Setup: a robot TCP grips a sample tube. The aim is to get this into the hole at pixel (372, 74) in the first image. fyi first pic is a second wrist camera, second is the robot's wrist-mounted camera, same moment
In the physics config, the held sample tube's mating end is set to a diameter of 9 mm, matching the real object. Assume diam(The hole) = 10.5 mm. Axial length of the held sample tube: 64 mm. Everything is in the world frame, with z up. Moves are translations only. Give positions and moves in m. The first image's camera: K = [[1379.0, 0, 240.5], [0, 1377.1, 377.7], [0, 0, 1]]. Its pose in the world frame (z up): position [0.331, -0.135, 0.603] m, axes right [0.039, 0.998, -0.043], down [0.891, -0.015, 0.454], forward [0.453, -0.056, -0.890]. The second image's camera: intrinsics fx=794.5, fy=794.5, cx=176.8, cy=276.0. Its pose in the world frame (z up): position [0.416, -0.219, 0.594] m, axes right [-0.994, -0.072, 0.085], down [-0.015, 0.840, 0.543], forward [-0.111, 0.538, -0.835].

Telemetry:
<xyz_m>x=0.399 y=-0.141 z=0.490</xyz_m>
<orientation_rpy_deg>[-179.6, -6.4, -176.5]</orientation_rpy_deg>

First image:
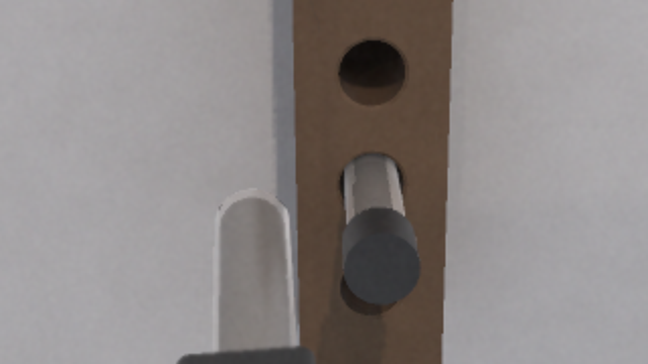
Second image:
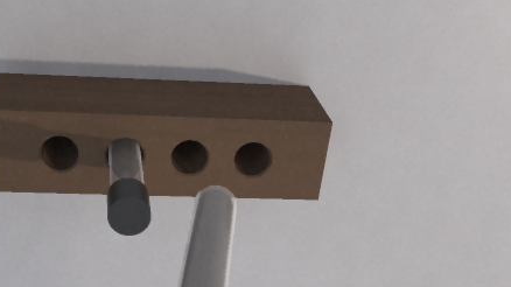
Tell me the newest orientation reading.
[-179.6, -6.4, -176.5]
